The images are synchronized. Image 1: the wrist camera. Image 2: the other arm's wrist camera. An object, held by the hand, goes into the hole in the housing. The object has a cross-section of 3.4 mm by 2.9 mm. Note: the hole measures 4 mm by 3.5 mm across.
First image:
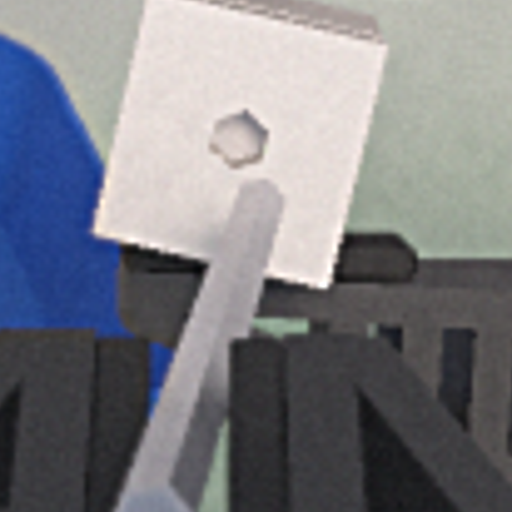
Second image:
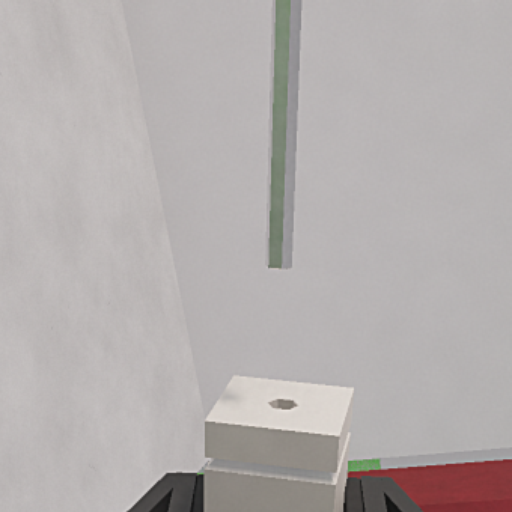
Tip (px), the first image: (259, 202)
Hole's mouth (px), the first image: (239, 140)
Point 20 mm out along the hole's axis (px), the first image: (239, 183)
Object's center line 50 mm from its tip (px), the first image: (203, 373)
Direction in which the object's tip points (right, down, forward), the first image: [0.09, -0.18, 0.98]
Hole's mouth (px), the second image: (283, 403)
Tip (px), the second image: (278, 267)
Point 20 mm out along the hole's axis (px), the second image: (290, 252)
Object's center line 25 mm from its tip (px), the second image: (285, 43)
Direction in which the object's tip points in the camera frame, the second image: [-0.03, 0.93, 0.38]
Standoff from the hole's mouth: 18.4 mm
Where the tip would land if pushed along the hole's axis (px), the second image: (272, 407)
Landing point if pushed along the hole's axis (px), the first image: (258, 161)
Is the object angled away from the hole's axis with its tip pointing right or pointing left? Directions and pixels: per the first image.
Right
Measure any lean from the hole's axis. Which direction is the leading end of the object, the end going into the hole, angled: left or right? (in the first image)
right
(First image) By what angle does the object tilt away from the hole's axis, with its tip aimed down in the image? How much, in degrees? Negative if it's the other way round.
0
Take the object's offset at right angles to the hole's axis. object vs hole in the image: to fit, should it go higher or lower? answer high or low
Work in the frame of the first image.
high
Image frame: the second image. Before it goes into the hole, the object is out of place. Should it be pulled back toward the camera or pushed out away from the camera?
Pushed out
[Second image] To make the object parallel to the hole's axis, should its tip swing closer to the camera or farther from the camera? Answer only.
Farther
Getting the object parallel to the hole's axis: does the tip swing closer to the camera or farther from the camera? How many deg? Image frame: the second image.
Farther, 3 deg
